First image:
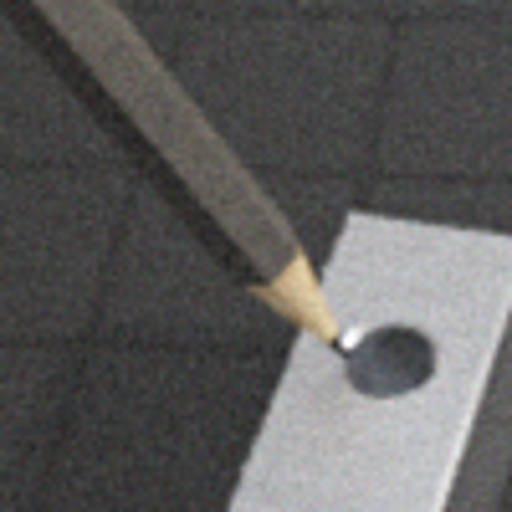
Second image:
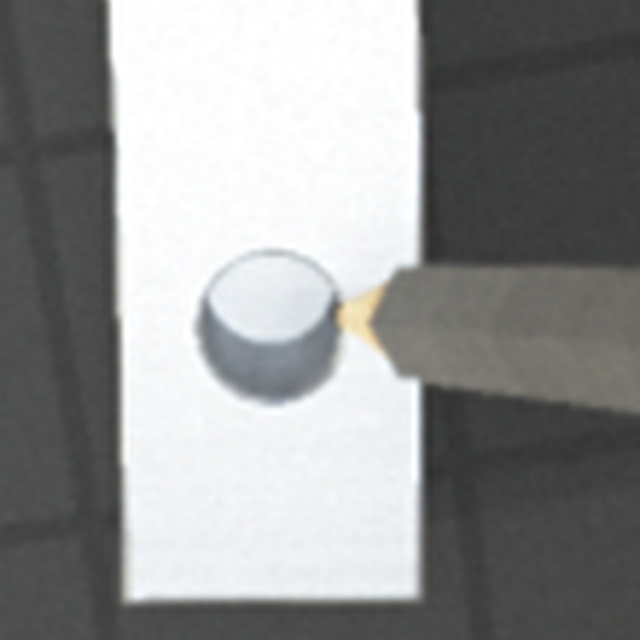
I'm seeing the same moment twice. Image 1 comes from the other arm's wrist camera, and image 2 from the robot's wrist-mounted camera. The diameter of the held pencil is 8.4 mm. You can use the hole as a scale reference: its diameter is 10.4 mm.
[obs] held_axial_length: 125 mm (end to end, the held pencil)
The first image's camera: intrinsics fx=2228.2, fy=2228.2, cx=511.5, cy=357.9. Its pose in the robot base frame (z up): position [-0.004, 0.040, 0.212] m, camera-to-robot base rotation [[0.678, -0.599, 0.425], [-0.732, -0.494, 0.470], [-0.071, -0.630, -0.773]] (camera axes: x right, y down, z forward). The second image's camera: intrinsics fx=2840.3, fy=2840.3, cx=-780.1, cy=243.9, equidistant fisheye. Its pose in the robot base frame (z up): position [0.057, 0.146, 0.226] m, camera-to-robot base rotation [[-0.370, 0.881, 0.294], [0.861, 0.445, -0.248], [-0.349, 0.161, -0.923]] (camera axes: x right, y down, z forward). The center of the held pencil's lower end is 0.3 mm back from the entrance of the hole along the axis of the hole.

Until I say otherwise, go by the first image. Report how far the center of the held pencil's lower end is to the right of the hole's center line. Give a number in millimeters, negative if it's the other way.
-5

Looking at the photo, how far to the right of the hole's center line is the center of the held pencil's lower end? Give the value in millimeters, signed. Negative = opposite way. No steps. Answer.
-5

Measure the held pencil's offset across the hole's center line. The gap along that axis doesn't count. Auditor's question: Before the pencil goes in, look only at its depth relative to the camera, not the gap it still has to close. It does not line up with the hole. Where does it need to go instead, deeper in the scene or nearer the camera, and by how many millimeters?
Nearer the camera, 1 mm

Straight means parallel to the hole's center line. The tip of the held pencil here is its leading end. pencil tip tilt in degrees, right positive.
19

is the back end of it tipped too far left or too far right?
left
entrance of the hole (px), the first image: [389, 357]
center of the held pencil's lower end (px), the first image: [346, 356]
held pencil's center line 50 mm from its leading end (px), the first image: [114, 74]
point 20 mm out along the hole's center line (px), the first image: [367, 236]
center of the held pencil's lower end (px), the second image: [335, 314]
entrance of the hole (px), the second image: [272, 327]
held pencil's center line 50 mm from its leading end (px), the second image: [608, 334]
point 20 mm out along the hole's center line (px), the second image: [274, 386]
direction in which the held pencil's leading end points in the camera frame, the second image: [0.08, 0.00, 1.00]
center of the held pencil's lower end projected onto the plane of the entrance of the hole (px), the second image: [334, 313]
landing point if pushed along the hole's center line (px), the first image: [347, 357]

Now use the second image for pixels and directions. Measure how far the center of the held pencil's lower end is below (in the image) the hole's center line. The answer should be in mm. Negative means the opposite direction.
-1

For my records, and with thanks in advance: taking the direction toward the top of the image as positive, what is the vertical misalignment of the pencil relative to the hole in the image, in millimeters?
+1 mm
